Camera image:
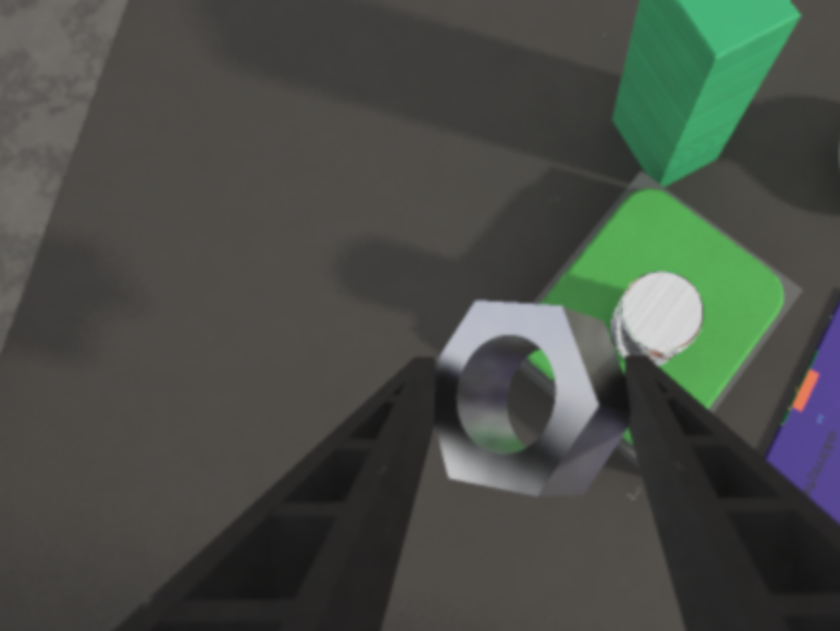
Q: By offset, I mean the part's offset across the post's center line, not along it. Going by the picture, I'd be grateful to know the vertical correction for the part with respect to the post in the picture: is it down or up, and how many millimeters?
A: Up, 23.3 mm
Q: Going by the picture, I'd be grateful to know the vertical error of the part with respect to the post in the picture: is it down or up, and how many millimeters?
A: Down, 23.3 mm
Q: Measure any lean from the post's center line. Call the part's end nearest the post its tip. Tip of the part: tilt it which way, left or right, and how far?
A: 31° to the left
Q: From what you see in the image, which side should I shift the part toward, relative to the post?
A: The right
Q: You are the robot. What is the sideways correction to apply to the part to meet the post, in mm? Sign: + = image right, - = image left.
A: +27.1 mm
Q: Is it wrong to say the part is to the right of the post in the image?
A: Yes
